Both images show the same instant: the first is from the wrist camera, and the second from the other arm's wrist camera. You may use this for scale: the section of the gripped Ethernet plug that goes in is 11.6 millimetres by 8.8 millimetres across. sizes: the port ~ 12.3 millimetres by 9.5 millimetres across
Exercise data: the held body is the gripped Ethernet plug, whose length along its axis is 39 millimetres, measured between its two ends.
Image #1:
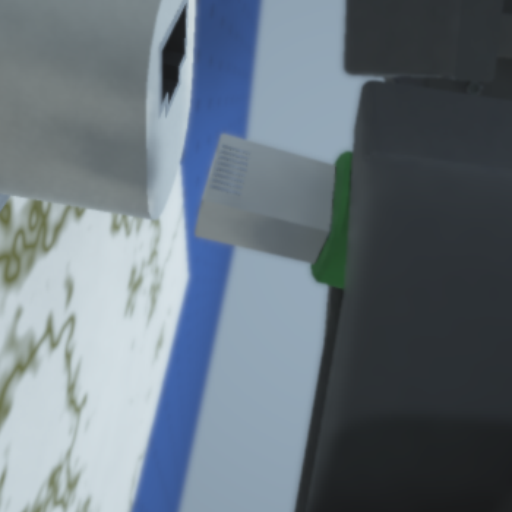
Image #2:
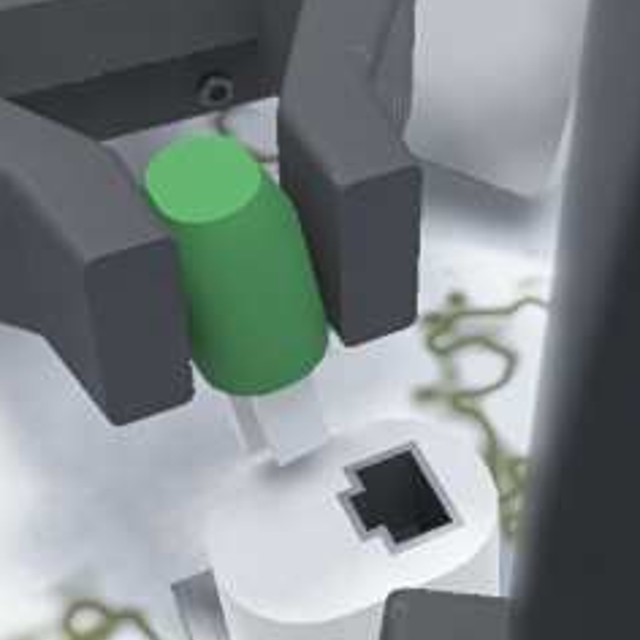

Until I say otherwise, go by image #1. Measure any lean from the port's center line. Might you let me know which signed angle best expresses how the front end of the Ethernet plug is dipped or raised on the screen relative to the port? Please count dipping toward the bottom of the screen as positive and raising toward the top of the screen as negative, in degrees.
-4°
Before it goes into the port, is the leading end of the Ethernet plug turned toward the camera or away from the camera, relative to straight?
toward
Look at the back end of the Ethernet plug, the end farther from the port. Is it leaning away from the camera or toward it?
Away
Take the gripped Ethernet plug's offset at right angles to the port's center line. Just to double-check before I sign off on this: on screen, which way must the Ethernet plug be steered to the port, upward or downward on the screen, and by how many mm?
Upward, 14.5 mm
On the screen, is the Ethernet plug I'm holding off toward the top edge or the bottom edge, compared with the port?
bottom
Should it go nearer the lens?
No
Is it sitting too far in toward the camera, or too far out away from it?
Too far in toward the camera
